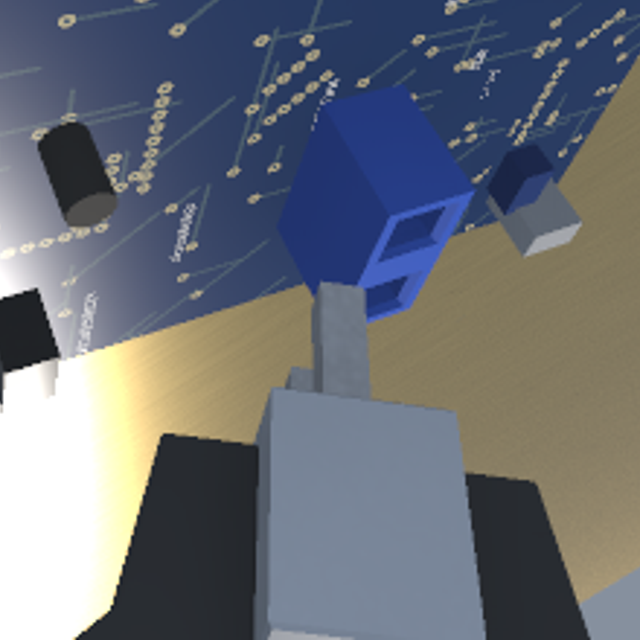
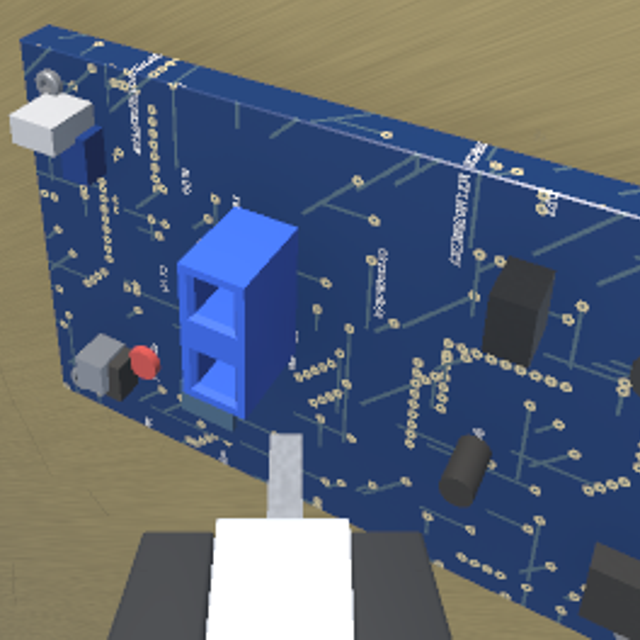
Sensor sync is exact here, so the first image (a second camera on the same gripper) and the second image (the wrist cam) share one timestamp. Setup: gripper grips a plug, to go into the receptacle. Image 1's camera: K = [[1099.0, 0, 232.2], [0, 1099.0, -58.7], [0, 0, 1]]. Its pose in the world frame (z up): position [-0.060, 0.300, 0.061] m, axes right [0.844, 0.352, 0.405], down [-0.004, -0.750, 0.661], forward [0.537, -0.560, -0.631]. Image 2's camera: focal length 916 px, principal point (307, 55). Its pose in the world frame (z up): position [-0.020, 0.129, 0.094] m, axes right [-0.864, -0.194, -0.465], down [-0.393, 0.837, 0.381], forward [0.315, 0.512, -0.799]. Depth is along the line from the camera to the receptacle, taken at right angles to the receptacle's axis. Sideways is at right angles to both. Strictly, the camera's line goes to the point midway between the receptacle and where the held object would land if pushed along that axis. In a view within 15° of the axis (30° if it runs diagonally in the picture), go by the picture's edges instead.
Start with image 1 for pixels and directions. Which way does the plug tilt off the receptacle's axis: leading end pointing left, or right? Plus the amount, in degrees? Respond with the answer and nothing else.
Right, 21°
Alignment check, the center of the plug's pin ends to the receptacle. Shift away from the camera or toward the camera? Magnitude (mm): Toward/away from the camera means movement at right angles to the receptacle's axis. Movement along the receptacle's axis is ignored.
Away, 13.8 mm
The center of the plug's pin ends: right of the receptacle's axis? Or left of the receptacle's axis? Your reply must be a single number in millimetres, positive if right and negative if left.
-9.6
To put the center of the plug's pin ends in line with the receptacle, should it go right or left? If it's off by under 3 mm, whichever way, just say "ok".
Right
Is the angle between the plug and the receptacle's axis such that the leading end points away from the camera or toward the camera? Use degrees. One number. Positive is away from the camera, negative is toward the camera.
+19
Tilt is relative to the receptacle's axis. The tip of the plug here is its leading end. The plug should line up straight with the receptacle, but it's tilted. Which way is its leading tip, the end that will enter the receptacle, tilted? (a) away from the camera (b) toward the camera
a
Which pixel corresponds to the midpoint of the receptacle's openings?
(400, 266)
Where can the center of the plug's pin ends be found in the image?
(322, 340)
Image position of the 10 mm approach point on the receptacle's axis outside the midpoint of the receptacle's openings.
(454, 356)
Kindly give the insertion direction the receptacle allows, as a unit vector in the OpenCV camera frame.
[-0.40, -0.66, 0.63]
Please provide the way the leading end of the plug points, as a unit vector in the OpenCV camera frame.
[0.04, -0.58, 0.81]
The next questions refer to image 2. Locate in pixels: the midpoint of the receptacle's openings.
(212, 343)
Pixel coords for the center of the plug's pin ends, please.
(287, 477)
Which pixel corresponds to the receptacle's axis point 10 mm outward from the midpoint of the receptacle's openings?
(165, 397)
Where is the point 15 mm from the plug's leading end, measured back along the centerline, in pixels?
(284, 610)
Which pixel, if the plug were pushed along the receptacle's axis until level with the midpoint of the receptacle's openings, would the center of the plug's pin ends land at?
(315, 432)
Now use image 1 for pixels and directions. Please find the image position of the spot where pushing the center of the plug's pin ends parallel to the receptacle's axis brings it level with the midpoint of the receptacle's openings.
(284, 267)
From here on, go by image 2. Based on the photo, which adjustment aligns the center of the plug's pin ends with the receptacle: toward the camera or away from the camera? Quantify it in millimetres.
Toward, 0.2 mm
